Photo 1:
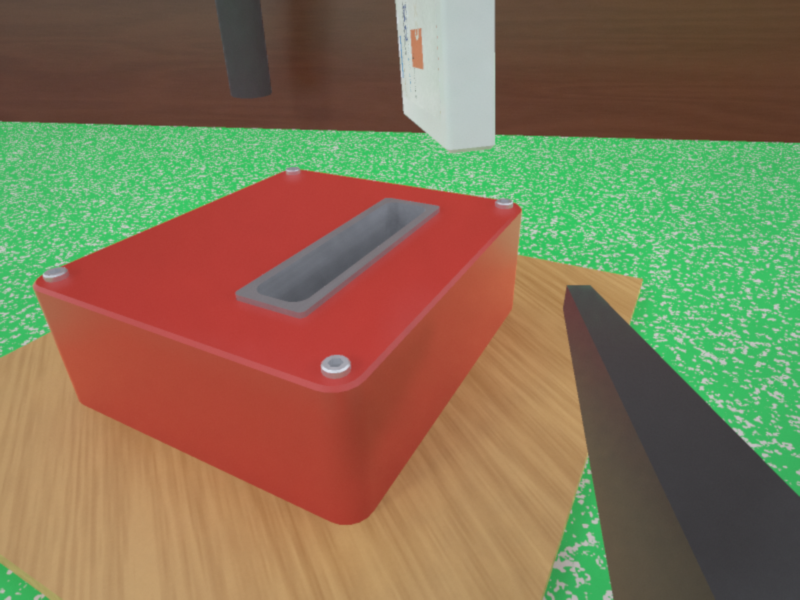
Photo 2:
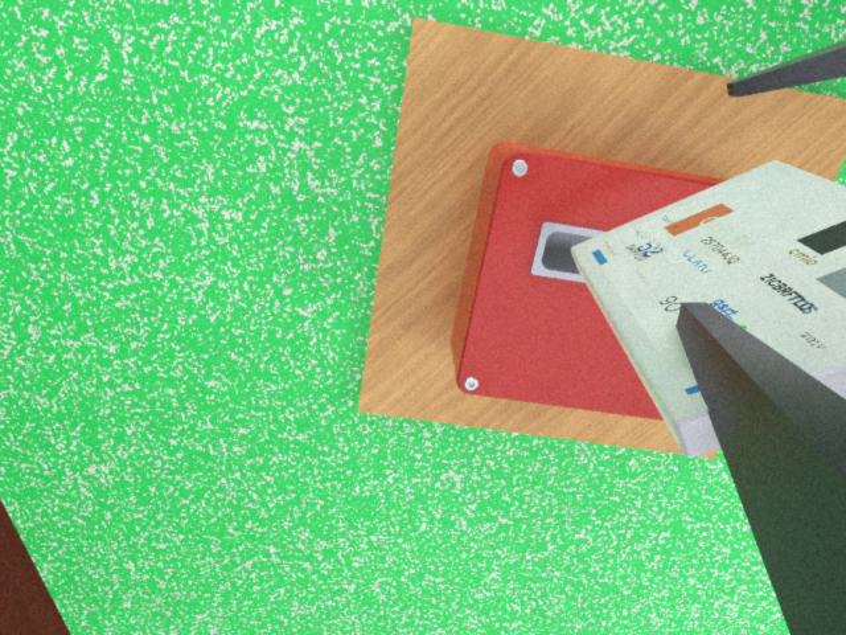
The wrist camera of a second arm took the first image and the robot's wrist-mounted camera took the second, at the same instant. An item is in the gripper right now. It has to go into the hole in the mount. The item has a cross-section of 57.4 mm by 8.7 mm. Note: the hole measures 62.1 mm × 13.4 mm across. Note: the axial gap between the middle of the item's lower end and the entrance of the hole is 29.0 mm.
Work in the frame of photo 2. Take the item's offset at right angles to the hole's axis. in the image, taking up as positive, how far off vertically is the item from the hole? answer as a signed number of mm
+22 mm
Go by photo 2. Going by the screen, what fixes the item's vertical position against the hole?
Bring it lower
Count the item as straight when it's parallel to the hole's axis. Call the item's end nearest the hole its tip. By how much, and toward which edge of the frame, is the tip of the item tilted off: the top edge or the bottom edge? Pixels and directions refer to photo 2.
4.8° toward the top edge
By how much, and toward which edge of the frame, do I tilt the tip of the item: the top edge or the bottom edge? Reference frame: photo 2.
4.8° toward the bottom edge
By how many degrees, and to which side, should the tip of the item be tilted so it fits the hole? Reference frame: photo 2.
3.1° to the left
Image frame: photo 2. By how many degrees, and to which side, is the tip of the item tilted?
3.1° to the right
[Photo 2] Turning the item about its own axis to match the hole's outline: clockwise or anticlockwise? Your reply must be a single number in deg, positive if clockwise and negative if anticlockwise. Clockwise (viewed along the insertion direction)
+35.7
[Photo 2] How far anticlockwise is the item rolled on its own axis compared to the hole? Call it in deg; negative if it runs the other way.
+35.7
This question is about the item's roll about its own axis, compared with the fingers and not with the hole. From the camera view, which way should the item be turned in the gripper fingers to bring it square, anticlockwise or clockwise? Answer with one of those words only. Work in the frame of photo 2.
clockwise
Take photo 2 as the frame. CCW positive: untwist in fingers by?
-26.2°
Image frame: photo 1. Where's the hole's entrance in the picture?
[353, 243]
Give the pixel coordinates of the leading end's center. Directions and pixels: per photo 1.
[440, 128]
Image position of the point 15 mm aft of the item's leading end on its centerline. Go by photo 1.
[436, 53]
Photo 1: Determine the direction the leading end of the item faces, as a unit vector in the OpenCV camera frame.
[0.08, 0.90, 0.43]
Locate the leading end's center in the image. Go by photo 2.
[672, 218]
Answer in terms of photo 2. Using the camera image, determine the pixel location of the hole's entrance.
[632, 263]
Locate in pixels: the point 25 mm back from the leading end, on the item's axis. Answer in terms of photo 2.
[710, 248]
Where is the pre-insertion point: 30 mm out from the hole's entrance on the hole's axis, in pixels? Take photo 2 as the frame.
[670, 292]
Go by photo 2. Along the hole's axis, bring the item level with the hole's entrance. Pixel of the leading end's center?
[634, 199]
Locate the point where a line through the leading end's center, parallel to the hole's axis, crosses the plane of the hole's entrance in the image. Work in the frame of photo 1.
[438, 249]
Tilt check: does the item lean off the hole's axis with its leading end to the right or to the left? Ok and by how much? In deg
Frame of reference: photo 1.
3.5° right
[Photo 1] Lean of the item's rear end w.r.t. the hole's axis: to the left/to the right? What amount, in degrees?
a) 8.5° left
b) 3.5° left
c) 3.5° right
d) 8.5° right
b
